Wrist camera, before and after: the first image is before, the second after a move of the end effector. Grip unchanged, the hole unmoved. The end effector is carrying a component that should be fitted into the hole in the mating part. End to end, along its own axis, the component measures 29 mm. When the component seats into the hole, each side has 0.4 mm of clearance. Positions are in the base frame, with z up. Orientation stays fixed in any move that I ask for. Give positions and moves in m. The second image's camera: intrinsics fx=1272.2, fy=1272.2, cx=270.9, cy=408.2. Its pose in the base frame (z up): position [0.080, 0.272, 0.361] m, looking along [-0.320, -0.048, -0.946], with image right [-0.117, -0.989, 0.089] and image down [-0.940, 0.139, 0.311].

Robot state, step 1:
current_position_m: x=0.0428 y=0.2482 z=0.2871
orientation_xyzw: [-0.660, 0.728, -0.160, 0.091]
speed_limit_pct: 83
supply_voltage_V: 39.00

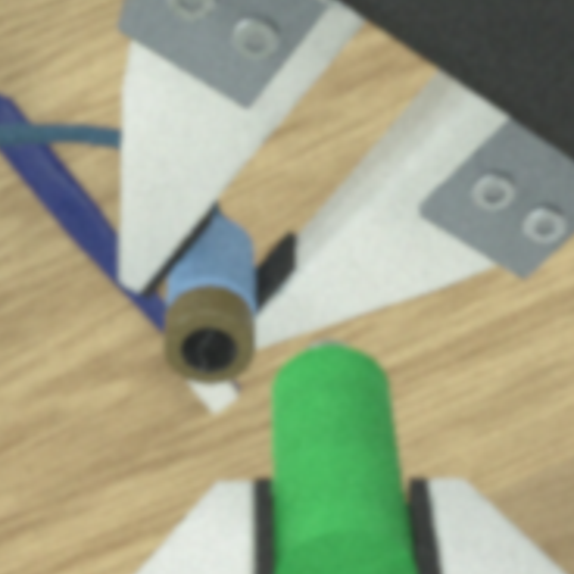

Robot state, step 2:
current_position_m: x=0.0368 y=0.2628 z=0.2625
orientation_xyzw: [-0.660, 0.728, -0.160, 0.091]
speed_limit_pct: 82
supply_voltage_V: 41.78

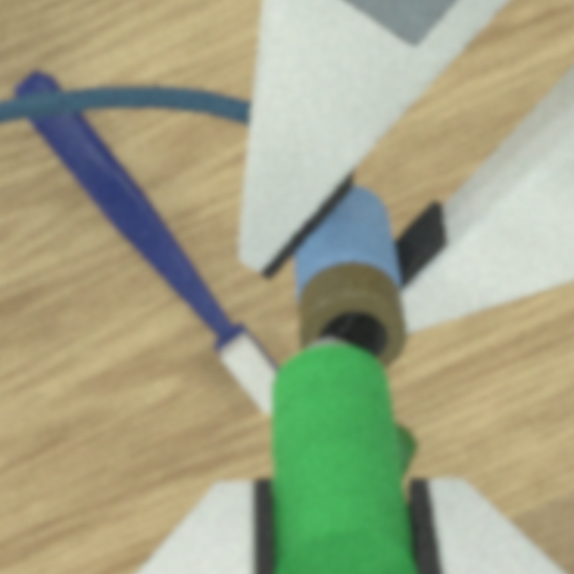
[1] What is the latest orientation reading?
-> [-0.660, 0.728, -0.160, 0.091]
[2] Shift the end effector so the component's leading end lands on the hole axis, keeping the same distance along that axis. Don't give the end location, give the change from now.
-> x=-0.0024 y=-0.0028 z=-0.0006
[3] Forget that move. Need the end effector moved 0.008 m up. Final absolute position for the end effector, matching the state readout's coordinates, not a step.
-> x=0.0368 y=0.2628 z=0.2705
